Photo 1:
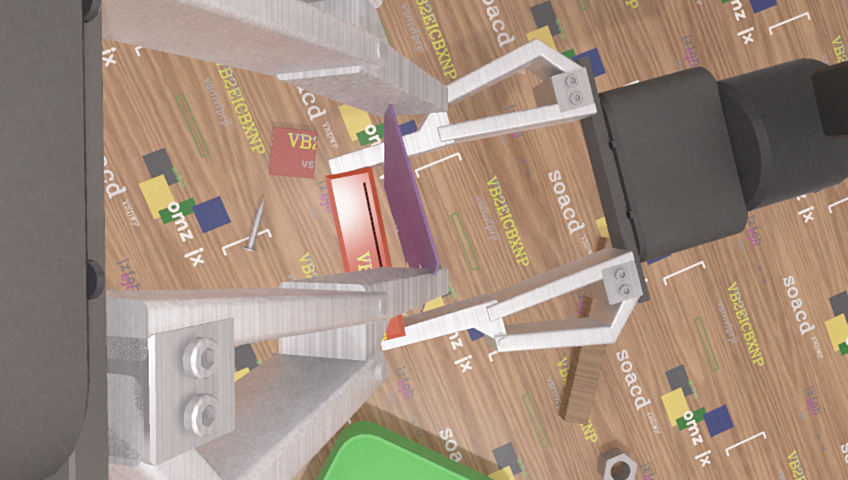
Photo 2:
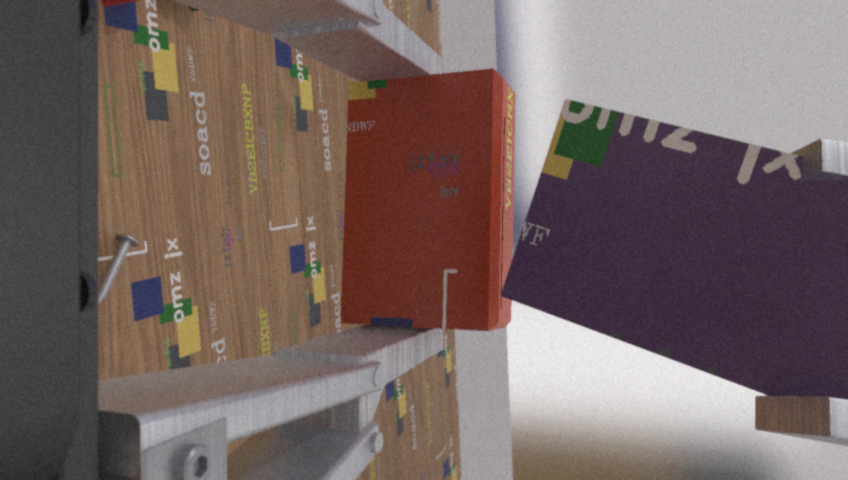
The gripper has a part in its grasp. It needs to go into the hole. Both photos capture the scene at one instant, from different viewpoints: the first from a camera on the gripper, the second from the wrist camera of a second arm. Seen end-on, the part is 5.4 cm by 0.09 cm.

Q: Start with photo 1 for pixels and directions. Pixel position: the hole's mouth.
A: (377,246)
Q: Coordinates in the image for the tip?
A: (402,248)
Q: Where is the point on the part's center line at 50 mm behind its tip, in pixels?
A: (406,211)
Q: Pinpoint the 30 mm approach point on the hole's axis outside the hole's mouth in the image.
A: (381,251)
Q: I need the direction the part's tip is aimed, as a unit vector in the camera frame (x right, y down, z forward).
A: [-0.05, 0.26, 0.96]
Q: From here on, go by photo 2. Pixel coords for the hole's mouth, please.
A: (502,212)
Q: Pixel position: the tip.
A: (532,198)
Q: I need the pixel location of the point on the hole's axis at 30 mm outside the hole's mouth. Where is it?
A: (613,210)
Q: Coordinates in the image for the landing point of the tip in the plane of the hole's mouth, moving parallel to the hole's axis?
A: (494,199)
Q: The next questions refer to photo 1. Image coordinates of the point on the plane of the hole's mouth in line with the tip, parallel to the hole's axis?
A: (400,247)
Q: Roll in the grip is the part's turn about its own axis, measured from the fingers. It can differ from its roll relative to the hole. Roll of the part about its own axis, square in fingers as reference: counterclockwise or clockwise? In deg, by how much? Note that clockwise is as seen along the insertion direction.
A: Counterclockwise, 15°
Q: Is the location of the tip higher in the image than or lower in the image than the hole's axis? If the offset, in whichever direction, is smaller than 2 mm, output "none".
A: none
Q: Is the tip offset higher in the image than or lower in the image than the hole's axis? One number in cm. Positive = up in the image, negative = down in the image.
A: 0.0
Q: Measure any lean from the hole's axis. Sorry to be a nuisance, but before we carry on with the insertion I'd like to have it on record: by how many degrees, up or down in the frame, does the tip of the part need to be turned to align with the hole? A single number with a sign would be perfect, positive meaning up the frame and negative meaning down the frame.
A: +18°
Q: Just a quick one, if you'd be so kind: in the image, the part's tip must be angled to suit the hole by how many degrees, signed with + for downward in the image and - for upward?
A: -18°
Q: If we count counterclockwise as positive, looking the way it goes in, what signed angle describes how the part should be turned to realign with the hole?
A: -3°
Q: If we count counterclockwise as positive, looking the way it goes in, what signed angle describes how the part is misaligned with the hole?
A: 3°
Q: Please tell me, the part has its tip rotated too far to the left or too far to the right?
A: Too far to the right.
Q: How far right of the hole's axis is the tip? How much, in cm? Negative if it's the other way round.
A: 1.0
